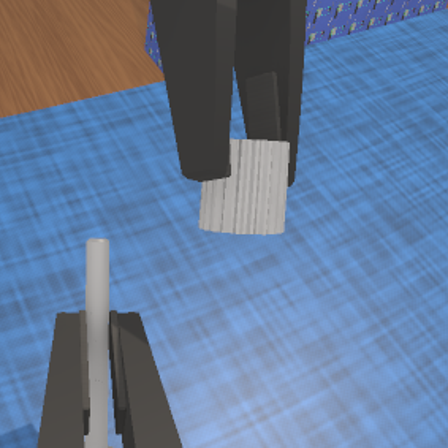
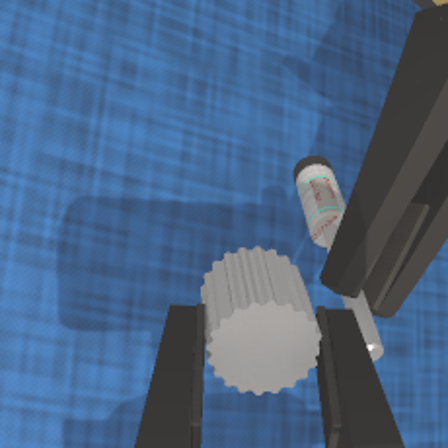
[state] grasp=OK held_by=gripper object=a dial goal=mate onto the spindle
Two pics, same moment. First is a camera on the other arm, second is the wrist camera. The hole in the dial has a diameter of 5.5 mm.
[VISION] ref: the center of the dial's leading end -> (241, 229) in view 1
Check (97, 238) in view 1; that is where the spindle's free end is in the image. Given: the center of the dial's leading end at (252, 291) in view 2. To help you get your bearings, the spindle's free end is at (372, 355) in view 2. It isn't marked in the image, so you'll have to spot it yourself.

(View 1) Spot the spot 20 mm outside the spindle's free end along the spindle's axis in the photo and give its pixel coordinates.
(98, 150)
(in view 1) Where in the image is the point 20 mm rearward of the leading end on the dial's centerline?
(246, 144)
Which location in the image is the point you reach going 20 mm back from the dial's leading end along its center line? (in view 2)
(264, 347)
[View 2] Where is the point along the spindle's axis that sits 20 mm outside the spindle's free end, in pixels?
(394, 419)
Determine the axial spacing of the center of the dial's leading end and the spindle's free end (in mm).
1.4 mm
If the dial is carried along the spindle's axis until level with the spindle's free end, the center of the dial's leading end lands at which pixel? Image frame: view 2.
(251, 286)
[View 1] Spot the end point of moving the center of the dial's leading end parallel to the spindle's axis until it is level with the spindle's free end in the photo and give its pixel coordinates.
(241, 235)
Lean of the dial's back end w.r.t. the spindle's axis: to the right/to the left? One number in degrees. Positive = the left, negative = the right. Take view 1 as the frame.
-5
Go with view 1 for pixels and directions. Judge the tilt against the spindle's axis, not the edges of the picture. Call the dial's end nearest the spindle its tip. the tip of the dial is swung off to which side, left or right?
left
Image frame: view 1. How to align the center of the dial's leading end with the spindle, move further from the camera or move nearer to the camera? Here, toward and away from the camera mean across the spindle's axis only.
nearer
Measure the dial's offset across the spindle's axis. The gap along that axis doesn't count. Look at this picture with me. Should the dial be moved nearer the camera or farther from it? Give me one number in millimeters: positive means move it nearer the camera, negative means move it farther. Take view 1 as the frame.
+6.5 mm
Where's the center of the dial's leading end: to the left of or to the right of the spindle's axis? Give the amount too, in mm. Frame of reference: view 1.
right, 32.4 mm
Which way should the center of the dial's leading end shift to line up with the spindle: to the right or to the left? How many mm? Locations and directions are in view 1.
left, 32.4 mm
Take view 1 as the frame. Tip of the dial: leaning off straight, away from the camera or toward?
Away
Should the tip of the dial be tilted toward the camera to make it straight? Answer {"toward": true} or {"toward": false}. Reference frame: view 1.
{"toward": true}
